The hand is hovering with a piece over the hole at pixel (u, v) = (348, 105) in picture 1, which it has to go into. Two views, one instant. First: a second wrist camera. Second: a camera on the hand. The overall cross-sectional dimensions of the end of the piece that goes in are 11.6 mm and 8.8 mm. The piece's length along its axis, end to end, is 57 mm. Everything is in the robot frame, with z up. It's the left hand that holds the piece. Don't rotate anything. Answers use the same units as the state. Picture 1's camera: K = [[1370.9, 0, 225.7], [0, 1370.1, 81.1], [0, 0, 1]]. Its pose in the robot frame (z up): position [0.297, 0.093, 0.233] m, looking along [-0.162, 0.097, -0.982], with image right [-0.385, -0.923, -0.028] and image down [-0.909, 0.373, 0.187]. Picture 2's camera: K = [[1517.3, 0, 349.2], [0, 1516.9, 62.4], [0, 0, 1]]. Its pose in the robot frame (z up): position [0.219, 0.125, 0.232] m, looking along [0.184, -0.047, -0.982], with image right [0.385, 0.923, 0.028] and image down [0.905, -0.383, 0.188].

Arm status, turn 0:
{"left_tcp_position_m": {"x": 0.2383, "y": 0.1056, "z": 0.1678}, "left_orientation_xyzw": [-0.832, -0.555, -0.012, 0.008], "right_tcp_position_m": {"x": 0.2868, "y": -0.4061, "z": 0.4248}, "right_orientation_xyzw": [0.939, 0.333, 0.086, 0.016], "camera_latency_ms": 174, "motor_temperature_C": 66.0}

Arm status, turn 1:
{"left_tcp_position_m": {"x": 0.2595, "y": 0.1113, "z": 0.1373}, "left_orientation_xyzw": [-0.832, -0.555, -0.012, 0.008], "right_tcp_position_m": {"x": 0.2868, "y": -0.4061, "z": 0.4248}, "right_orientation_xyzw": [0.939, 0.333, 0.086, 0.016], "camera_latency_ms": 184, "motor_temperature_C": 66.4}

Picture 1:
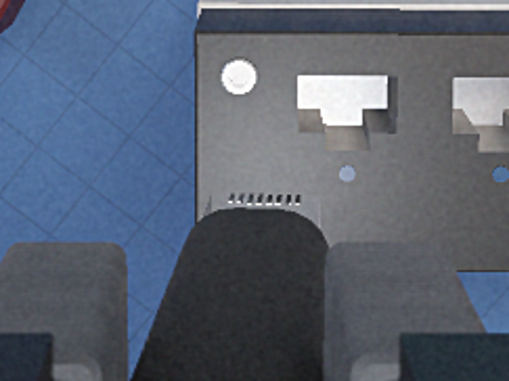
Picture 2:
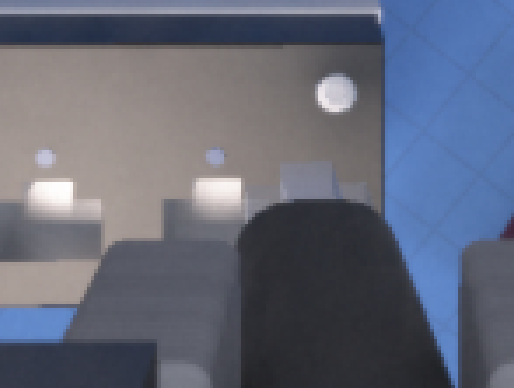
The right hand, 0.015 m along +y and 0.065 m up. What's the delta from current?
{"x": 0.0000, "y": 0.0150, "z": 0.0650}

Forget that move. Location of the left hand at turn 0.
{"x": 0.2383, "y": 0.1056, "z": 0.1678}

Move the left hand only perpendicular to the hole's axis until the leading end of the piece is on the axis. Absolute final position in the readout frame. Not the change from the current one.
{"x": 0.2633, "y": 0.0989, "z": 0.1373}

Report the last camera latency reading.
184 ms
